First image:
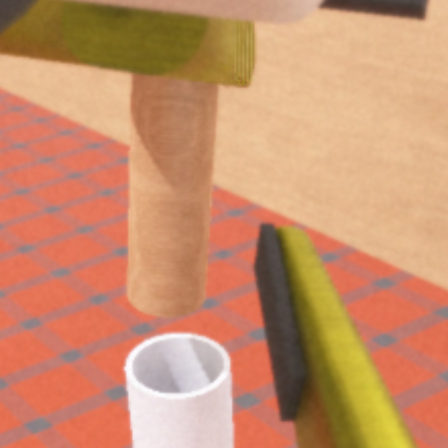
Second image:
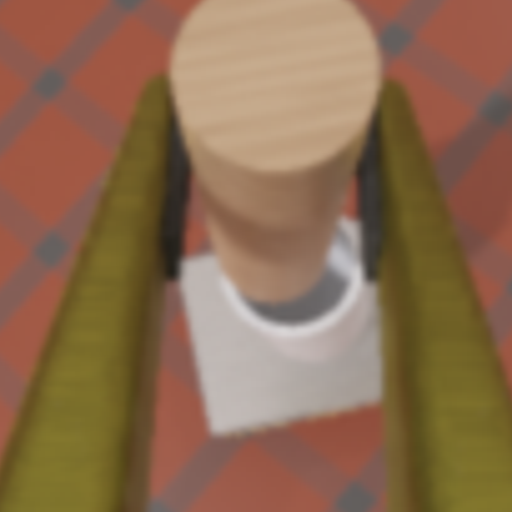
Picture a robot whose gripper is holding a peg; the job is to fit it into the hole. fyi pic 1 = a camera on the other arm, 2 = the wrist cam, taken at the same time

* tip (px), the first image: x=166, y=294
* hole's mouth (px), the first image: x=177, y=364
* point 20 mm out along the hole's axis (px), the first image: x=173, y=301
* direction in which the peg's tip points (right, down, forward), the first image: [0.01, 0.85, 0.53]
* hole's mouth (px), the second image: x=291, y=264
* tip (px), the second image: x=272, y=246
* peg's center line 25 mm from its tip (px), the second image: x=273, y=216
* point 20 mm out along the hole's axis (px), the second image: x=282, y=246
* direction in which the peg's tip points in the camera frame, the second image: [-0.01, 0.31, 0.95]
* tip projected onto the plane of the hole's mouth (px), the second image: x=283, y=266
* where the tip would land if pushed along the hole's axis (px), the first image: x=171, y=364

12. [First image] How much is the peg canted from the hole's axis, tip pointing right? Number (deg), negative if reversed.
-5

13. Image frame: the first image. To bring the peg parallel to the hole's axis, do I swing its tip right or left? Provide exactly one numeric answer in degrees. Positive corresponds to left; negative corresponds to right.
-5

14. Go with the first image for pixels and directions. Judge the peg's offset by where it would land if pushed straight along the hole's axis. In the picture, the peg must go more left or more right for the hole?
More right
